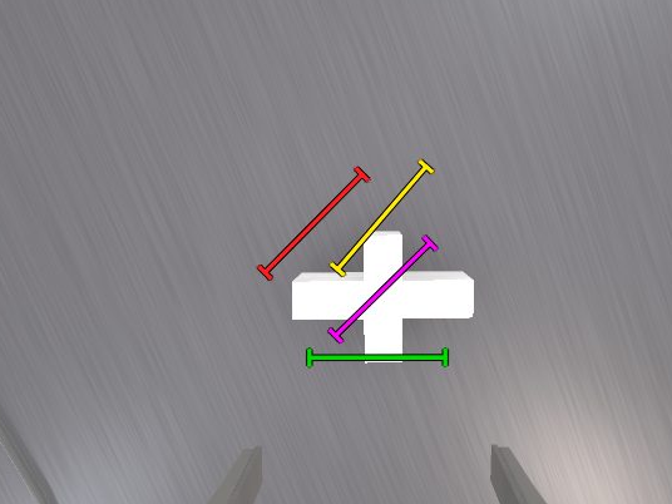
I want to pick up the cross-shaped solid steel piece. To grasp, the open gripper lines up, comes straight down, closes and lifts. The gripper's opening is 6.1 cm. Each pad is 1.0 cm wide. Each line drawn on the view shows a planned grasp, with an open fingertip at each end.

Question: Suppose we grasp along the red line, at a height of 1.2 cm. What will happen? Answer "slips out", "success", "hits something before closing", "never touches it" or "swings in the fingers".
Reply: never touches it
